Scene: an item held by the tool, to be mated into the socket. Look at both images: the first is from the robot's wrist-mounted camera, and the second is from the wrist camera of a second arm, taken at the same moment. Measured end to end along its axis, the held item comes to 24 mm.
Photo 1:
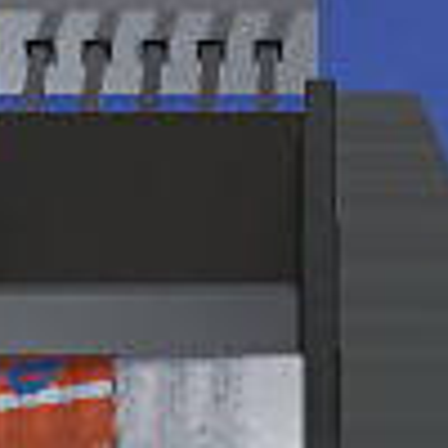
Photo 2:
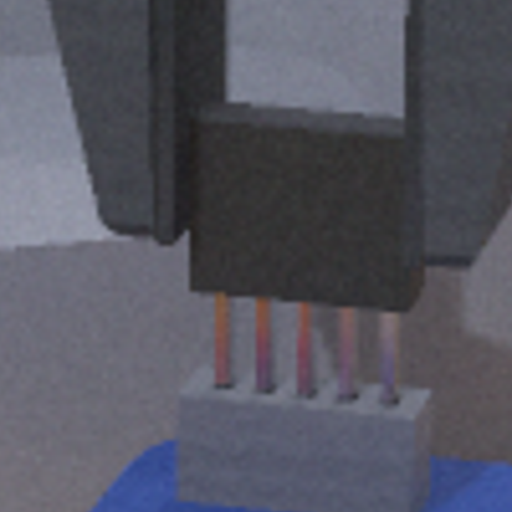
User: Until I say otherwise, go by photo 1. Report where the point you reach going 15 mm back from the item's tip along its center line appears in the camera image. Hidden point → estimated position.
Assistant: (137, 213)

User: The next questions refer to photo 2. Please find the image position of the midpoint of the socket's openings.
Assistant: (305, 392)

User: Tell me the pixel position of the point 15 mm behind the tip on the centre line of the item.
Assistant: (307, 220)

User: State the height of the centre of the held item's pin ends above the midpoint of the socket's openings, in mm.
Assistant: 0.2

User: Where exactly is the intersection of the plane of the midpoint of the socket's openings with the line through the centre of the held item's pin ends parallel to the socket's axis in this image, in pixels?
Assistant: (305, 392)

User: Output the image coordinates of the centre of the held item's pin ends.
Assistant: (305, 390)

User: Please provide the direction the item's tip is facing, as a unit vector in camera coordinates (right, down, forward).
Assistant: [-0.05, 0.96, 0.26]

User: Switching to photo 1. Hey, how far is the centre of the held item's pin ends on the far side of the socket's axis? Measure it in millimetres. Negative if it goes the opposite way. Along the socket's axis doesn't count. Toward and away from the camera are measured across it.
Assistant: 0.0

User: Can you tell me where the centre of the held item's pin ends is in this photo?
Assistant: (154, 54)

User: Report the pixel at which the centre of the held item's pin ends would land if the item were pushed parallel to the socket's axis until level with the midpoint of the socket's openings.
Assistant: (154, 53)

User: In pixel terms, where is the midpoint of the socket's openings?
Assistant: (154, 53)
